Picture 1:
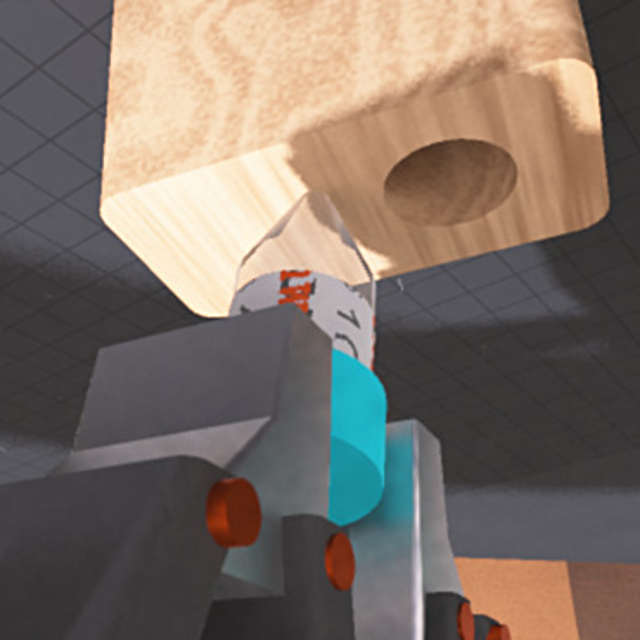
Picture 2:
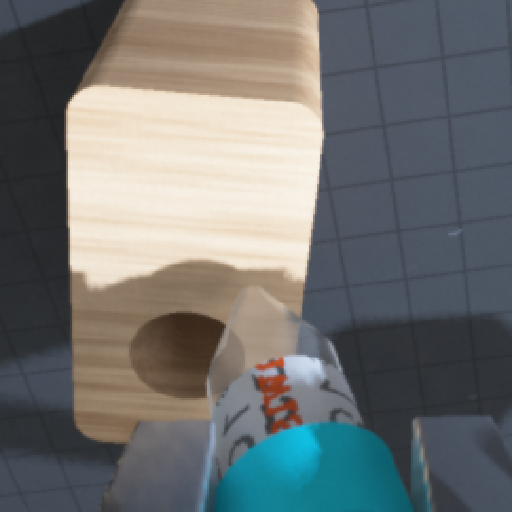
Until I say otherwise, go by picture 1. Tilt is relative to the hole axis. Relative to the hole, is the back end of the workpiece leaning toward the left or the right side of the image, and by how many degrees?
Toward the left side, 5.3 degrees
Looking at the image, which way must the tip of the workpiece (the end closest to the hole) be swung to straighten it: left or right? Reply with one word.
left
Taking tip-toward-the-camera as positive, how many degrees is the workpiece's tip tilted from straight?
-12.6 degrees
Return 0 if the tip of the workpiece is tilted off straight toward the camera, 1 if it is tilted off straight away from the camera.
1
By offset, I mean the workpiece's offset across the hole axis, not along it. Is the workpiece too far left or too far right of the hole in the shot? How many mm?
Left, 18.4 mm
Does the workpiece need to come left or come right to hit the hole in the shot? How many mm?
Right, 18.4 mm
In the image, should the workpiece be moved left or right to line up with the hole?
Right
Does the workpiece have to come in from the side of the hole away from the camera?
No
